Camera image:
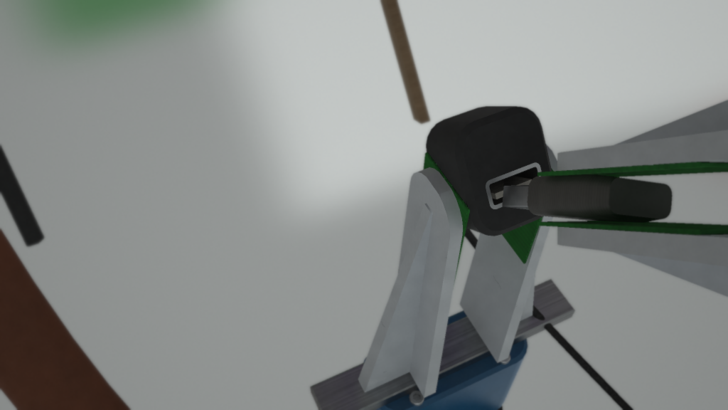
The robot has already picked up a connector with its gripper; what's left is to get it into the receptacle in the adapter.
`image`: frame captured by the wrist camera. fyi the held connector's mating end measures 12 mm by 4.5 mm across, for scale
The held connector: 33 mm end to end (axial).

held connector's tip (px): (526, 198)
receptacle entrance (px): (515, 185)
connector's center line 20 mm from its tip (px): (589, 198)
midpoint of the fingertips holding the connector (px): (578, 198)
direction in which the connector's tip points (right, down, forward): [-0.36, -0.01, 0.93]
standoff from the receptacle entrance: 3 mm
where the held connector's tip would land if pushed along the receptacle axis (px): (517, 196)
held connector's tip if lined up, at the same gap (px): (523, 187)
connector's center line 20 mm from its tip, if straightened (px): (586, 213)

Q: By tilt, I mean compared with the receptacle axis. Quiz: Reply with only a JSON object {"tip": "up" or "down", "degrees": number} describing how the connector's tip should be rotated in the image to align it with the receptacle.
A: {"tip": "up", "degrees": 8}

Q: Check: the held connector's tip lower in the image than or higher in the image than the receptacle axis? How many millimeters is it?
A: 2 mm lower

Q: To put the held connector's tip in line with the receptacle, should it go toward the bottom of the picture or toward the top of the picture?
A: up

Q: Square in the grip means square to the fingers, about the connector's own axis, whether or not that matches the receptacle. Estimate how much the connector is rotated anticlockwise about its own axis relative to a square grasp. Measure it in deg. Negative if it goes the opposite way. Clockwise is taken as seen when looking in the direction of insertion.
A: -6

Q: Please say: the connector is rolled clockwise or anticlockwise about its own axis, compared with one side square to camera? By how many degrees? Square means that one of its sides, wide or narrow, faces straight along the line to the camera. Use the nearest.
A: 6° clockwise

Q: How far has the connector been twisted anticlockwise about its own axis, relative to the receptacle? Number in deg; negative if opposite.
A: -25

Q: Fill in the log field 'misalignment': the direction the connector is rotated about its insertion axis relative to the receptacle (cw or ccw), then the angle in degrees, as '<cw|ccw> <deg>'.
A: cw 25

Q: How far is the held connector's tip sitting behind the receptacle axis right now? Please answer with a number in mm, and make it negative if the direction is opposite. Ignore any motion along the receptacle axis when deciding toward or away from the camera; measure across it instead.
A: 1

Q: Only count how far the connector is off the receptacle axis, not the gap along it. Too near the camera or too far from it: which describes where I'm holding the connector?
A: Too far from it.
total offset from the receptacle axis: 3 mm
